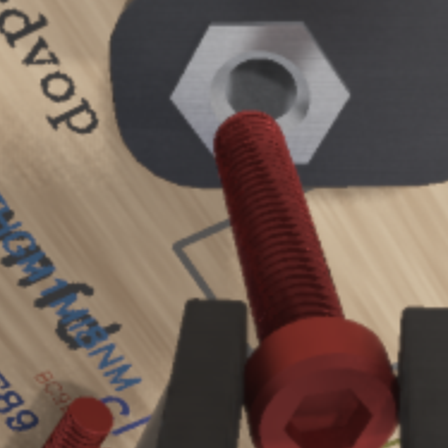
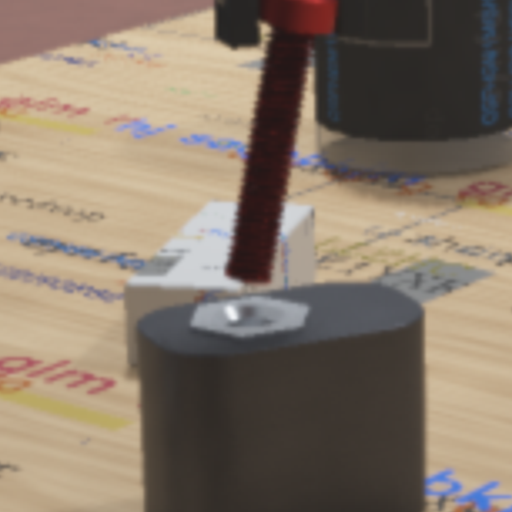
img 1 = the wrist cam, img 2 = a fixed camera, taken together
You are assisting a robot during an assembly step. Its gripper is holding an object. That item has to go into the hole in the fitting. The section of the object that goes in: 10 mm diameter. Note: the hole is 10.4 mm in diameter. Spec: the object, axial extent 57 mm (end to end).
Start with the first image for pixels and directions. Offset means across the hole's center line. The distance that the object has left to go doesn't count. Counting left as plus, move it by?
-1 mm
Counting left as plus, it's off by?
1 mm
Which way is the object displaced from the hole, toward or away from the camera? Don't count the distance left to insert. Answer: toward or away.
away
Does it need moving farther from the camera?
No.
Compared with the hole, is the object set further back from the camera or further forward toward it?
Further back
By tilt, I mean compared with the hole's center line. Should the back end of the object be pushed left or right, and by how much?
Left, 12°
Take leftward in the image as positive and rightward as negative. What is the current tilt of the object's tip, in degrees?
12°
